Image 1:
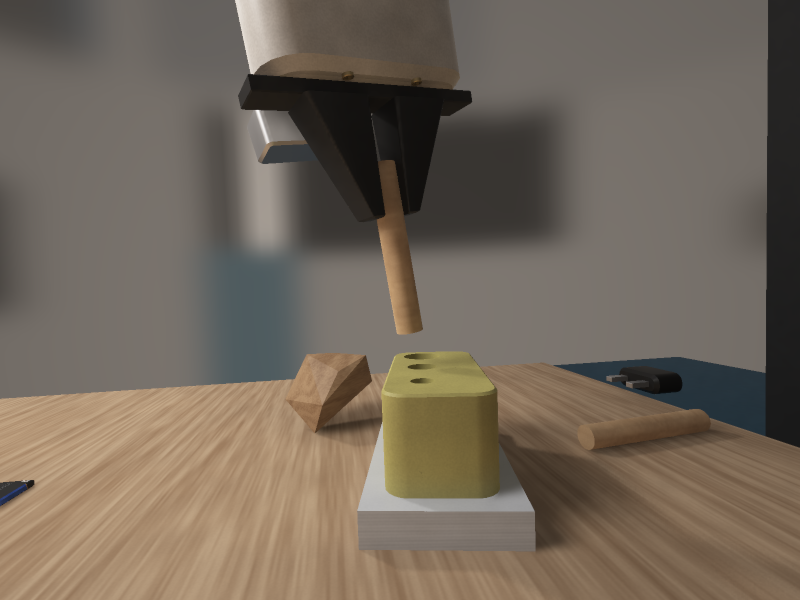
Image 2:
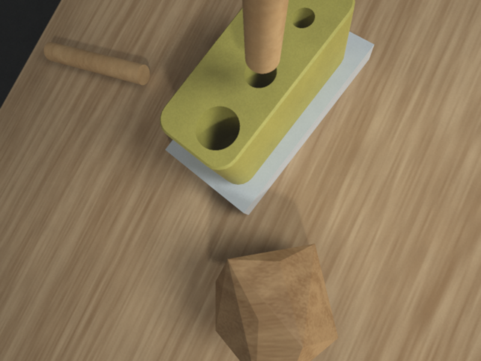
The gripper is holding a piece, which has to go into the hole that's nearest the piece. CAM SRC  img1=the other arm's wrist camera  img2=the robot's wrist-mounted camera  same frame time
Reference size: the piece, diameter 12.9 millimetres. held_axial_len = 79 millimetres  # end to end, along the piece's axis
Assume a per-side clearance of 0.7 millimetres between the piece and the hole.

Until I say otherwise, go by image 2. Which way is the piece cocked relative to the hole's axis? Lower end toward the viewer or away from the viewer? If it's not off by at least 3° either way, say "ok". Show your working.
Lower end at (262, 57)
20 mm back along its center line: (264, 19)
If it were straight, that would be at (253, 20)
The difference has a component of 2.1 px toward the viewer
At about 2.82 px/mm, that's 2.1 / 2.82 = 0.7 mm
Its rear end leans asin(0.7 / 20) = 2° that way, so its lower end points away from the viewer
Answer: ok
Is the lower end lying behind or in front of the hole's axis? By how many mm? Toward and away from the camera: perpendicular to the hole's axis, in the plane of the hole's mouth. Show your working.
Image 2: lower end at (262, 57), hole at (260, 72)
Image 1: lower end at (409, 331), hole at (421, 366)
Let g be the gap along the axis, d the offset away from image 2's camera, and s the offset to the right in image 2
s ≈ 2.4 mm
In image 2 it looks 4.8 mm out along the axis: 0.52 g + 0.85 d - 0.01 s = 4.8
In image 1 it looks 17.3 mm out along the axis: 0.98 g - 0.12 d - 0.15 s = 17.3
Solving: g = 17.4 mm, d = -5.0 mm
Answer: in front, 5.0 mm
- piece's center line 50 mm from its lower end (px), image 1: (392, 228)
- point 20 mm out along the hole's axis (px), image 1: (420, 325)
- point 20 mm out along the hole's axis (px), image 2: (252, 44)
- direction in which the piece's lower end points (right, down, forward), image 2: [0.04, 0.18, 0.98]
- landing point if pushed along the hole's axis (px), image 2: (268, 81)
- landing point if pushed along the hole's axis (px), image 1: (411, 366)
